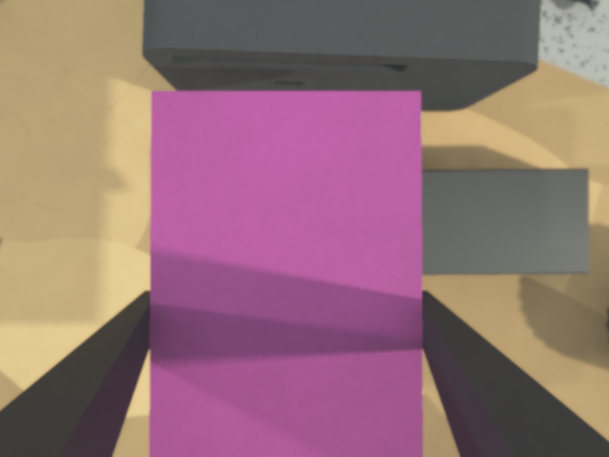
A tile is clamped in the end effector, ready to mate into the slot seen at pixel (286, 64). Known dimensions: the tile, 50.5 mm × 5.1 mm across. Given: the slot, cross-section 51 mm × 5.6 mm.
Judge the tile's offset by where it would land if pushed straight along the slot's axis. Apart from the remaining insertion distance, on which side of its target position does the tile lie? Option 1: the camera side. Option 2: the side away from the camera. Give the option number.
1
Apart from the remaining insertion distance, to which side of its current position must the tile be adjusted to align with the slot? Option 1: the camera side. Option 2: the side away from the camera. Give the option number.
2
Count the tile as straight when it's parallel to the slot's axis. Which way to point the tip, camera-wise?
Toward the camera.
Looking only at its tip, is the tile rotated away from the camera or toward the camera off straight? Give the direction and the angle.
Away from the camera, 2°
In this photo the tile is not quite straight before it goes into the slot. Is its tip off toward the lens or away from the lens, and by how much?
Away from the lens, 2°
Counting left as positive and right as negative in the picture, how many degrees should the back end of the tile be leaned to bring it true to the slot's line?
2°
